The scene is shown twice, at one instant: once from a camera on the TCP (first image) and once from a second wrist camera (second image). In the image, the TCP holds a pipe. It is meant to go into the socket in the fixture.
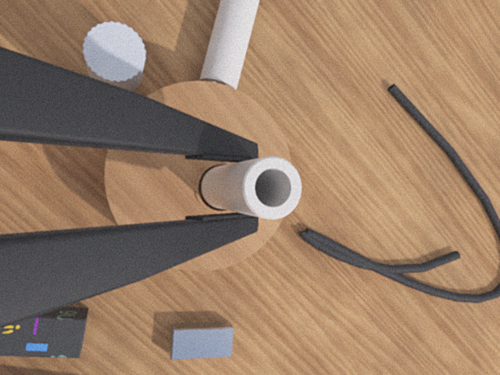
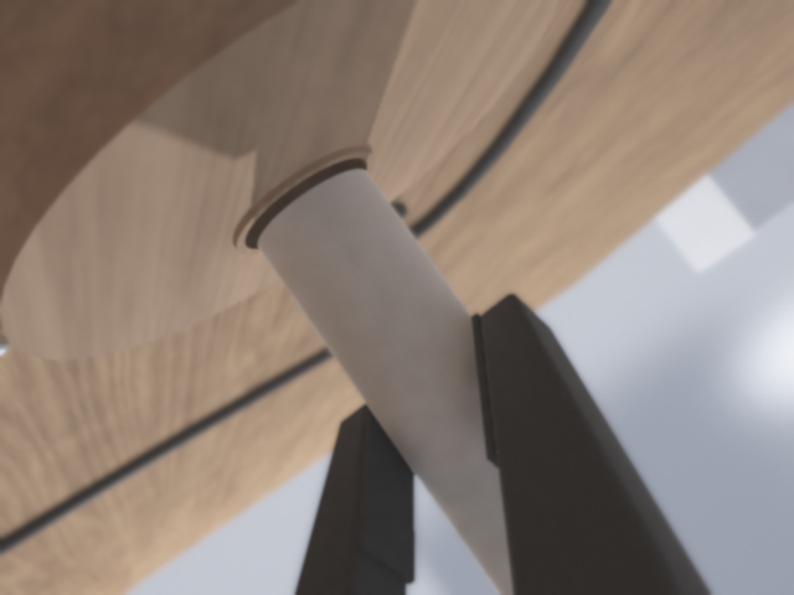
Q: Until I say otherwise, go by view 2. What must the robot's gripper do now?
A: It's lined up and straight, so push it straight in.
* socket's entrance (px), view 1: (221, 187)
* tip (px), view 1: (222, 187)
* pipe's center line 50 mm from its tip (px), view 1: (259, 187)
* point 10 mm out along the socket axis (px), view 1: (227, 187)
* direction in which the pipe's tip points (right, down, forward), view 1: [-0.31, 0.00, 0.95]
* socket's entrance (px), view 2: (307, 204)
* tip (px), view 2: (313, 210)
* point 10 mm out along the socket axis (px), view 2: (347, 261)
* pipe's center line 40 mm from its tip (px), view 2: (479, 444)
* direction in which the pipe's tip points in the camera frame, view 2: [-0.57, -0.80, 0.15]
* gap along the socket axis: 1.2 mm
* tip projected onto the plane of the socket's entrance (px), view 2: (308, 204)
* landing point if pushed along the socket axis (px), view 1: (221, 187)
